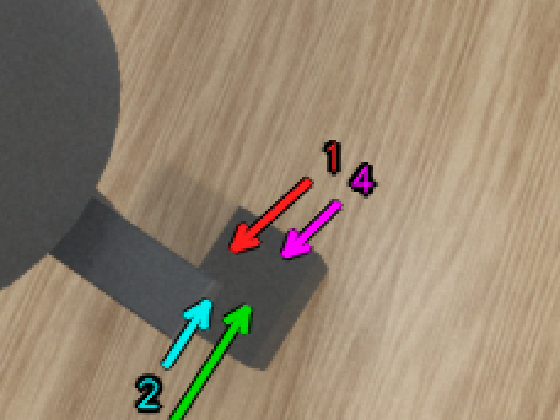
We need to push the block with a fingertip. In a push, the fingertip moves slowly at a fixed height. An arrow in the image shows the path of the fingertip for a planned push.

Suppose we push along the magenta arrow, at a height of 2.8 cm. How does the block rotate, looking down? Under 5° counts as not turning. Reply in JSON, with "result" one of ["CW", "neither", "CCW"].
{"result": "neither"}
